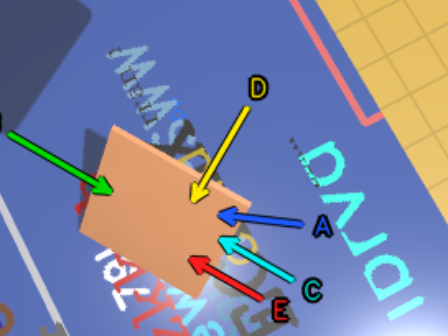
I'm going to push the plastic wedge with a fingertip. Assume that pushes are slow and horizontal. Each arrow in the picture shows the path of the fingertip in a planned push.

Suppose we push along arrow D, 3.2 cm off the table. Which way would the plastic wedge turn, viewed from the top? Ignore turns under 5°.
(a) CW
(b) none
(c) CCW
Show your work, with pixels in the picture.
The push goes from (246, 108) to (193, 199).
In the picture, it goes mostly down.
The center of mass is at (167, 207). Projected to the push's height, it's at (164, 202).
The push's line passes right of the center of mass.
Pushing down, right of the center of mass, turns it clockwise.
Answer: a
